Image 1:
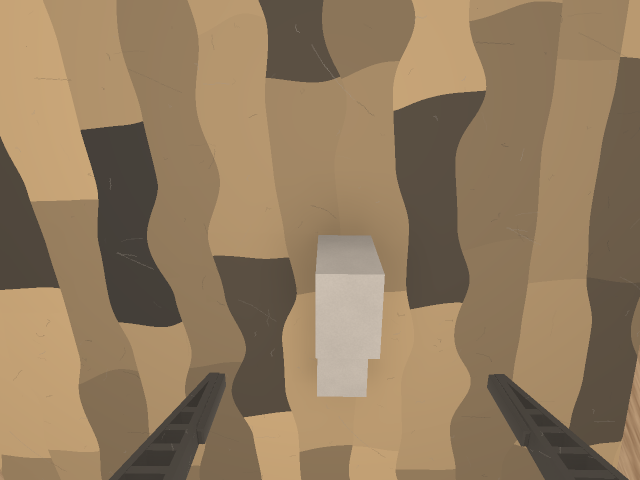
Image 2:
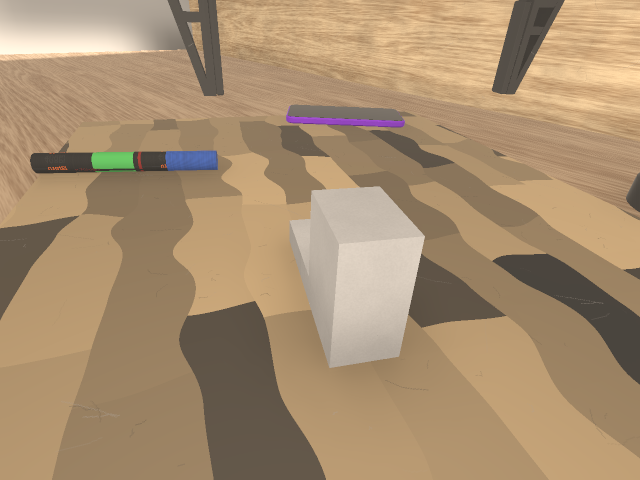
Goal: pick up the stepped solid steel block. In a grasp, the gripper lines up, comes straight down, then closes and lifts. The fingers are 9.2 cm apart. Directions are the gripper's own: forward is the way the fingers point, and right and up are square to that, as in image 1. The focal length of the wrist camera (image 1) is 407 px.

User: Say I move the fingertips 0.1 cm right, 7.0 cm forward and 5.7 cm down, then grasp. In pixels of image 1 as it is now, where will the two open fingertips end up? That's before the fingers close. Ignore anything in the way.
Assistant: (264, 386) and (429, 387)

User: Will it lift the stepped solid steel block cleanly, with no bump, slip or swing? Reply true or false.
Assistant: false

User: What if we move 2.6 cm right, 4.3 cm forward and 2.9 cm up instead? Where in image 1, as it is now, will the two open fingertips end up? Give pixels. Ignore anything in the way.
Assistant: (303, 260) and (518, 260)

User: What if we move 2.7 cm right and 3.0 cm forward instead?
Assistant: (307, 335) and (526, 336)
